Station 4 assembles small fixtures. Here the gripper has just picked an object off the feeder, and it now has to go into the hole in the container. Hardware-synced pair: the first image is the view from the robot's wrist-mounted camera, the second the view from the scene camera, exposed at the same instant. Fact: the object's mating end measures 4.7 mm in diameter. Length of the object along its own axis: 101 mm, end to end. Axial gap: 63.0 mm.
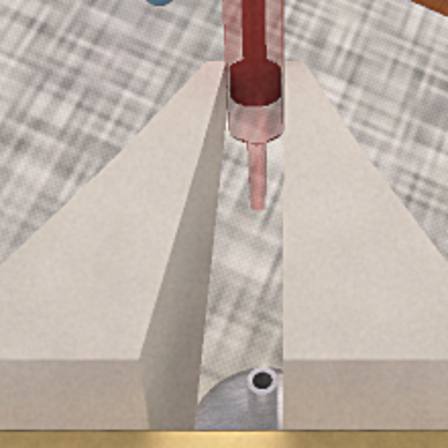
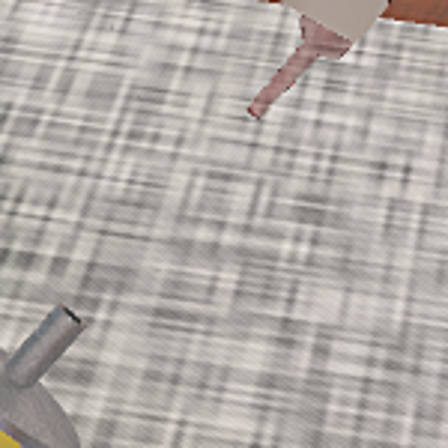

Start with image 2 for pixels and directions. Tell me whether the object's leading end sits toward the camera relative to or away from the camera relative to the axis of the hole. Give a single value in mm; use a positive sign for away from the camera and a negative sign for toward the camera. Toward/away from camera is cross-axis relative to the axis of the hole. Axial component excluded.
0.0
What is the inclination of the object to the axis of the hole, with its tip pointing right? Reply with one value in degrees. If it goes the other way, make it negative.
0
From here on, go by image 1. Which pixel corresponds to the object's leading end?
(258, 206)
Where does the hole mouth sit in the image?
(262, 380)
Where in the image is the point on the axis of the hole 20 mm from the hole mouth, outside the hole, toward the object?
(261, 331)
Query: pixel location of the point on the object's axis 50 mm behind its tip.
(253, 13)
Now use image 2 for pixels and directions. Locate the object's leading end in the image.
(252, 114)
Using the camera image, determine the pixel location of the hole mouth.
(72, 315)
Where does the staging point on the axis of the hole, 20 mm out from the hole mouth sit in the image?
(127, 253)
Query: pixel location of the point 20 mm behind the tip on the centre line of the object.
(313, 46)
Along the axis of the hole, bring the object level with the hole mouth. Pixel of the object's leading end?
(72, 315)
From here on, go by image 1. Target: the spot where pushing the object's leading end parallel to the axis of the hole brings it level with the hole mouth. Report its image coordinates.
(262, 380)
